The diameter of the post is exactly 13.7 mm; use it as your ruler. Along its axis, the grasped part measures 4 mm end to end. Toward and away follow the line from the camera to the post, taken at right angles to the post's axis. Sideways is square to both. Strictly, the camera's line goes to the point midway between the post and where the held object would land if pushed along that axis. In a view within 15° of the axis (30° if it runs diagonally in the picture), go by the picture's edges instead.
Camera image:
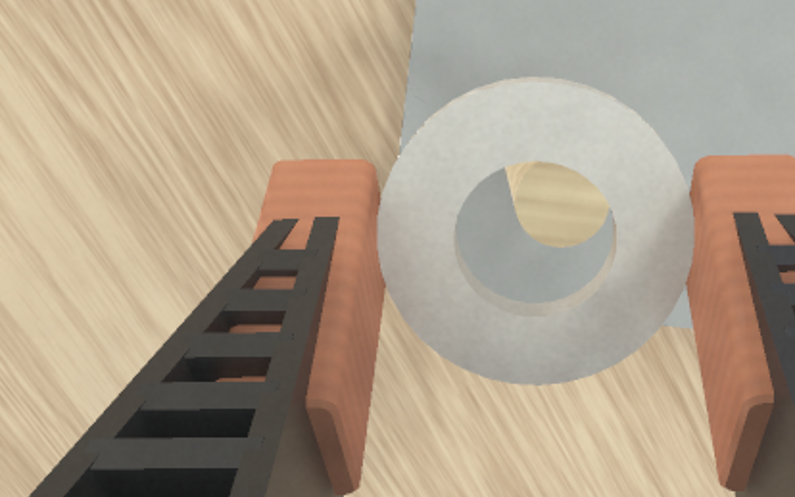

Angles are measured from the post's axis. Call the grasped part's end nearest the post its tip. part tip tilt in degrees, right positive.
4
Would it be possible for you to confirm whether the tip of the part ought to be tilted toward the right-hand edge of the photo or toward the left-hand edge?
It ought to be tilted toward the left-hand edge.
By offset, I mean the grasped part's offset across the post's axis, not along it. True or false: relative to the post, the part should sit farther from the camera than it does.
True
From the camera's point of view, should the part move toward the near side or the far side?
Toward the far side.
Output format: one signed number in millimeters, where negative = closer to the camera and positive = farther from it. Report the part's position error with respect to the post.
-6.9
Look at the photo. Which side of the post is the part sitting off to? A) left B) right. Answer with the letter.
A
